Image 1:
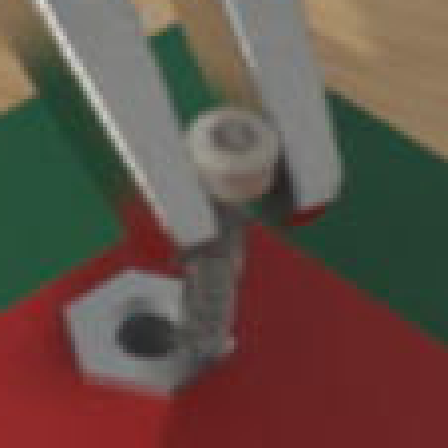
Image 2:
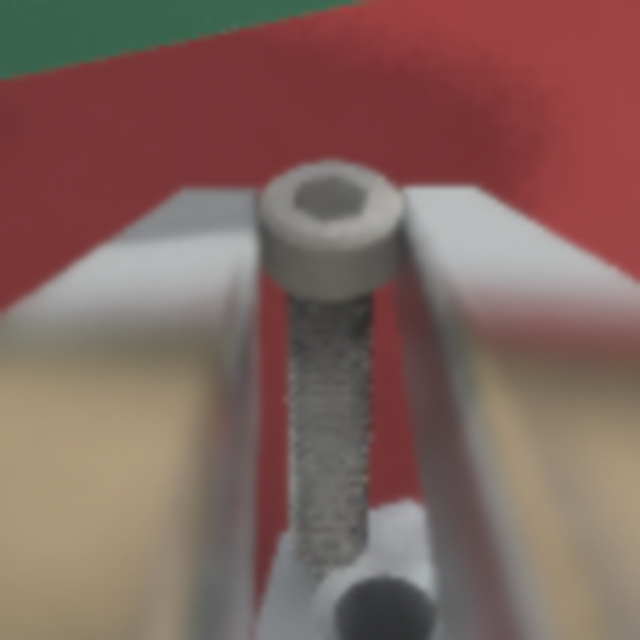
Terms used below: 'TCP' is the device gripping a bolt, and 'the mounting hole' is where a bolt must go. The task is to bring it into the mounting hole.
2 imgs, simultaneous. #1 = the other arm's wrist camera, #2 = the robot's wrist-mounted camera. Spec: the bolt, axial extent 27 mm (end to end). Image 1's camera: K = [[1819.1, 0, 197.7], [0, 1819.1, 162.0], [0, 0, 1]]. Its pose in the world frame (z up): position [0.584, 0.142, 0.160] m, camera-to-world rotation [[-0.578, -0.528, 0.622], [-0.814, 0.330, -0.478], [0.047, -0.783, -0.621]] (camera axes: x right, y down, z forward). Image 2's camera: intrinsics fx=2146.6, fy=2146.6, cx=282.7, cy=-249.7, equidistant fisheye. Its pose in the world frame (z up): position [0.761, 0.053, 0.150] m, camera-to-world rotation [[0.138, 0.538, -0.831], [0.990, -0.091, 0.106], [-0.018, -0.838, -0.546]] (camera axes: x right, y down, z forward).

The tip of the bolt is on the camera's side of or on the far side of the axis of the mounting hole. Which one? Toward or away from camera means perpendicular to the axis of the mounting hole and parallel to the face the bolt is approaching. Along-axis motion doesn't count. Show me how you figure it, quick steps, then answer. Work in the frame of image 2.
Image 2: bottom at (327, 544), mounting hole at (384, 607)
Image 1: bottom at (201, 339), mounting hole at (149, 327)
Let g be the gap along the axis, d the offset away from image 2's camera, and s the offset to the right in image 2
s ≈ -3.5 mm
In image 2 it looks 3.9 mm out along the axis: 0.56 g + 0.83 d + 0.02 s = 3.9
In image 1 it looks -1.0 mm out along the axis: 0.72 g - 0.62 d - 0.3 s = -1.0
Solving: g = 0.8 mm, d = 4.2 mm
Final answer: far side

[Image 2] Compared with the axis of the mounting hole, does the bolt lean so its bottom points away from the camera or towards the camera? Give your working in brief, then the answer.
Bottom at (327, 544)
20 mm back along its center line: (330, 301)
If it were straight, that would be at (326, 334)
The difference has a component of 36.0 px away from the camera
At about 13.26 px/mm, that's 36.0 / 13.26 = 2.7 mm
Its upper end leans asin(2.7 / 20) = 8° that way, so its bottom points towards the camera
Final answer: towards
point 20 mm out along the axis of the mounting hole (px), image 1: (155, 164)
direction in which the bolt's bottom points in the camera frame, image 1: [-0.10, 0.70, 0.71]
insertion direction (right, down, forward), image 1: [-0.05, 0.78, 0.62]
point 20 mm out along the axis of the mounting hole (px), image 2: (390, 402)
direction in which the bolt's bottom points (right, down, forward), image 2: [0.01, 0.90, 0.43]
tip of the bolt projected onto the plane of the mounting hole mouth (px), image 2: (327, 551)
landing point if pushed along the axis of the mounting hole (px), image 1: (201, 345)
